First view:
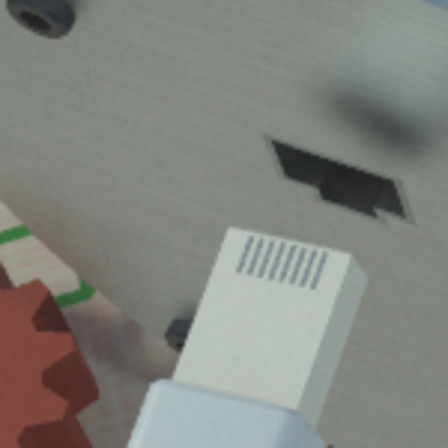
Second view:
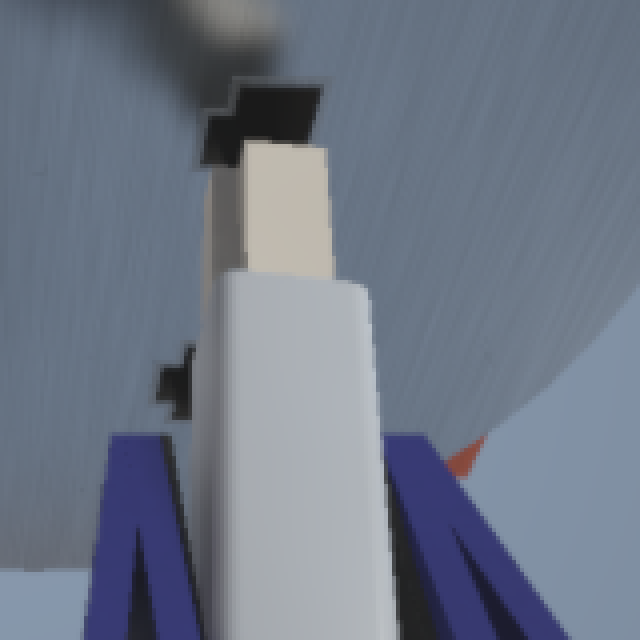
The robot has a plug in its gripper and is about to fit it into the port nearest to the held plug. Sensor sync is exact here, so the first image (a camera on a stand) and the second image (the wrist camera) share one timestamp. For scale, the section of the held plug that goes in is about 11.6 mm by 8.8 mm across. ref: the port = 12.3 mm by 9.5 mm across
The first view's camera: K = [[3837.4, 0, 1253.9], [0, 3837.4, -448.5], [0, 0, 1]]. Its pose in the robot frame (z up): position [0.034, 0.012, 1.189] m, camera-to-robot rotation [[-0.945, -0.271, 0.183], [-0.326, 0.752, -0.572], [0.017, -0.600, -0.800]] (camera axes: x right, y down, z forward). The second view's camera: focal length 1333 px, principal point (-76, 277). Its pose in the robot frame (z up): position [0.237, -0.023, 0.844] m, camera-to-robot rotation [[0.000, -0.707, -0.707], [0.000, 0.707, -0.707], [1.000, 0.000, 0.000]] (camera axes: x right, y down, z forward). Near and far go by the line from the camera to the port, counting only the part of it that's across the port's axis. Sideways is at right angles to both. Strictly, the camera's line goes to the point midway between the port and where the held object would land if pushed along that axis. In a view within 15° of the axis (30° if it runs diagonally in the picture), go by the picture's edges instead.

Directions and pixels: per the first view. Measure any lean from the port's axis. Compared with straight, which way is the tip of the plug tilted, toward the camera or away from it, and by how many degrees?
Toward the camera, 5.1°

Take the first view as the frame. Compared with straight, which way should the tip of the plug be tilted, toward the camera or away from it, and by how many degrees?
Away from the camera, 5.1°

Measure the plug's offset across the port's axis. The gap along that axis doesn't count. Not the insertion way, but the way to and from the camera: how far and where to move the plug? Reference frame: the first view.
1.2 mm closer to the camera

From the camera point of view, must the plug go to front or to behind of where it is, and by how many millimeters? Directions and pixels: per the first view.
To front, 1.2 mm

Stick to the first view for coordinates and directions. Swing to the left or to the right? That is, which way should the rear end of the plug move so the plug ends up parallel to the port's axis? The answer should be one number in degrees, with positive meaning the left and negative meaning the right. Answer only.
+8.9

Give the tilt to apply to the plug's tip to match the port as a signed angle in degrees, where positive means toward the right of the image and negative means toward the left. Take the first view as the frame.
+8.9°
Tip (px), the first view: (299, 250)
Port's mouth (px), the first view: (339, 178)
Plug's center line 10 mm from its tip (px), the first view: (261, 356)
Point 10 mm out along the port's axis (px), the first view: (286, 273)
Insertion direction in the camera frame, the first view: [0.33, -0.75, 0.57]
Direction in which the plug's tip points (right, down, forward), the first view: [0.22, -0.85, 0.47]
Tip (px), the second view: (271, 189)
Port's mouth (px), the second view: (268, 141)
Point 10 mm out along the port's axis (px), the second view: (290, 214)
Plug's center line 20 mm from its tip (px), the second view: (277, 377)
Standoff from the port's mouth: 7.2 mm
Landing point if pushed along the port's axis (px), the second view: (257, 137)
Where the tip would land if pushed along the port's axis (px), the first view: (337, 183)

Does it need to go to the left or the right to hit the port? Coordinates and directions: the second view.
right

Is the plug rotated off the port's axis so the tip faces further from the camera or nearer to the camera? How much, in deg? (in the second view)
2.9° nearer

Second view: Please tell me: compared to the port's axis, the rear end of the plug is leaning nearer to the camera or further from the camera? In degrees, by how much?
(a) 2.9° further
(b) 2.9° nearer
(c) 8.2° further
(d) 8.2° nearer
a
